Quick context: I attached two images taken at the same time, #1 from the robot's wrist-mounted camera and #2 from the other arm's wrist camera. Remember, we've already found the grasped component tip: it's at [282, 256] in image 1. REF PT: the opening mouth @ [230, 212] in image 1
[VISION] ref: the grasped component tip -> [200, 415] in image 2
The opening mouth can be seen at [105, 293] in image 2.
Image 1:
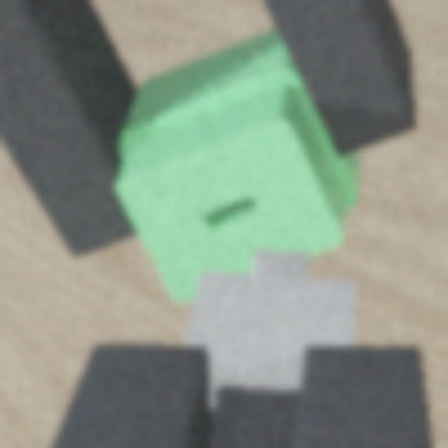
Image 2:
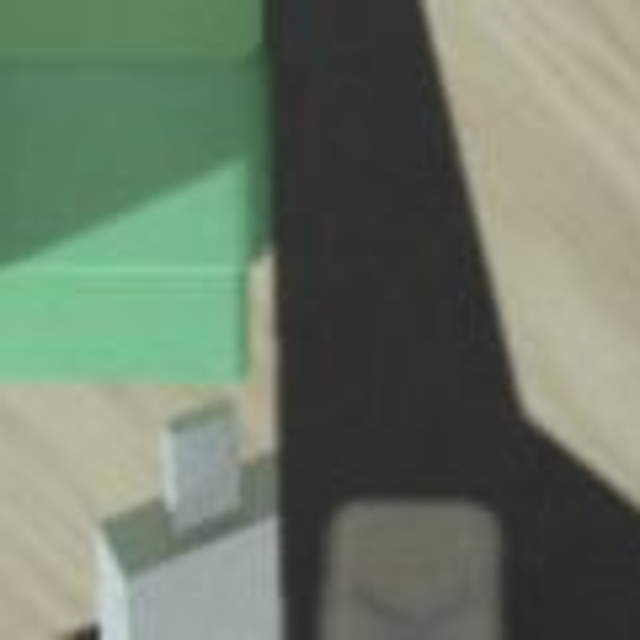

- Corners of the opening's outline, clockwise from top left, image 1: [200, 215], [252, 195], [259, 210], [208, 230]
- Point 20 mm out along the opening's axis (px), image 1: [208, 316]
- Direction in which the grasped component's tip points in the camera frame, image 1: [0.03, -0.29, 0.96]
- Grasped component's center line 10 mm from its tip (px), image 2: [203, 533]
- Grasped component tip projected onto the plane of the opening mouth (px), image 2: [197, 280]
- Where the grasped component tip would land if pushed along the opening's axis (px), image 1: [289, 202]
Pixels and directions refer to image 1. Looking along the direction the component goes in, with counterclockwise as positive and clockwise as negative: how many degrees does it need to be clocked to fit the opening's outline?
27°
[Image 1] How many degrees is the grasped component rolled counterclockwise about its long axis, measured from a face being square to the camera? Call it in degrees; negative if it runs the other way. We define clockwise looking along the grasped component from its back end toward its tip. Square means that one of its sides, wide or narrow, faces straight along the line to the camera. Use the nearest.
3
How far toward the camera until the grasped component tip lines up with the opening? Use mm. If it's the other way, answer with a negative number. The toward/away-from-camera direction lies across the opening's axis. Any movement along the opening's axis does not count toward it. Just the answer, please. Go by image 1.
-2.3
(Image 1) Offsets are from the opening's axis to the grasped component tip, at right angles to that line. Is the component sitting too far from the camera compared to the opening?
No
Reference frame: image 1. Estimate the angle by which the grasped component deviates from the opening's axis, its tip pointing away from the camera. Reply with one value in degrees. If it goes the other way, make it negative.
0
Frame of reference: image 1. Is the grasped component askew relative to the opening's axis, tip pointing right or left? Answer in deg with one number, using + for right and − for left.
0
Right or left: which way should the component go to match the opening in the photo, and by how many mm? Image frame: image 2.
Left, 6.4 mm
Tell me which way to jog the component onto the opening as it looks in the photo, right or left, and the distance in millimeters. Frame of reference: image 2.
Left, 6.4 millimeters
